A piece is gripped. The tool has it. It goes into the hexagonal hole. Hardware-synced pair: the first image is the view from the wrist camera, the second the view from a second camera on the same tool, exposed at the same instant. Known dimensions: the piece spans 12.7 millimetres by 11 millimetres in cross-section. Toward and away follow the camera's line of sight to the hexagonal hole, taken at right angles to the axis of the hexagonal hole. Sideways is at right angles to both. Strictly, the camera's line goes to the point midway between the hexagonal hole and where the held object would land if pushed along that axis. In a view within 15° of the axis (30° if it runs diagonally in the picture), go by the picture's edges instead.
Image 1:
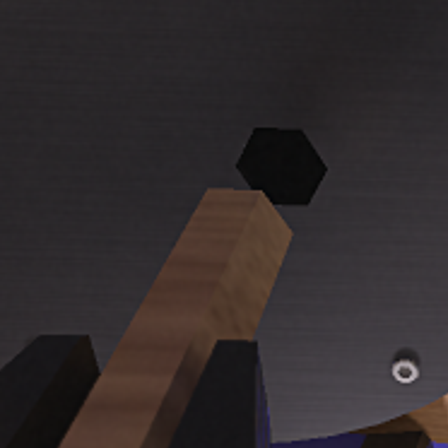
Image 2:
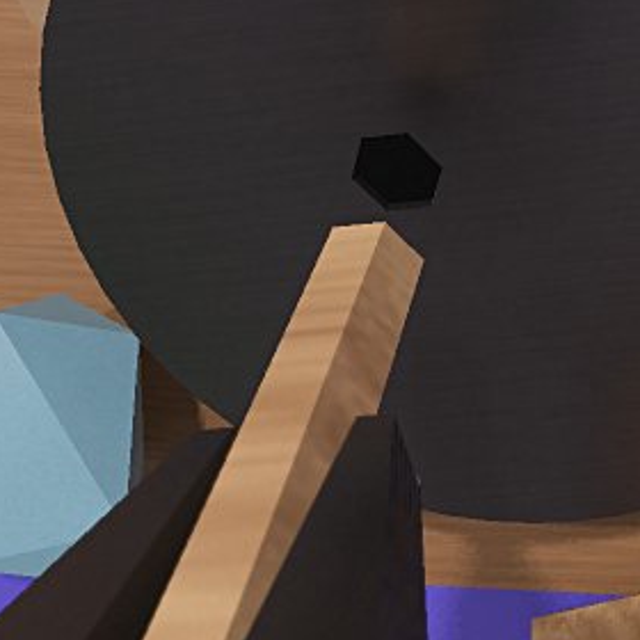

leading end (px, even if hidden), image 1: (241, 229)
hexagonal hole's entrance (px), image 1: (281, 167)
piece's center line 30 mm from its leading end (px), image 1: (174, 370)
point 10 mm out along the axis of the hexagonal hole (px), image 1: (267, 194)
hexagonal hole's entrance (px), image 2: (397, 173)
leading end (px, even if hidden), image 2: (374, 262)
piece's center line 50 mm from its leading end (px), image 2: (256, 573)
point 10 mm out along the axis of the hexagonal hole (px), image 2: (384, 212)
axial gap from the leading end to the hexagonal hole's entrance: 21.3 mm
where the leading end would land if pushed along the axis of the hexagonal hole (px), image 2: (402, 172)
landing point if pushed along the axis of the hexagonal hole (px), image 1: (276, 167)
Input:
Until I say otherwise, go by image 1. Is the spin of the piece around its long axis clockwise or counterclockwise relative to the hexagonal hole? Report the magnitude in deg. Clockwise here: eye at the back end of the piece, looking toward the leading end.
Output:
0°
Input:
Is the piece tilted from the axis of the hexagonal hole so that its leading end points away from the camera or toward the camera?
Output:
toward
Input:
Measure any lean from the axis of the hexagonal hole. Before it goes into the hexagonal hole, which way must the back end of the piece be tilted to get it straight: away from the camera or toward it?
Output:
The back end must be tilted 3° toward the camera.
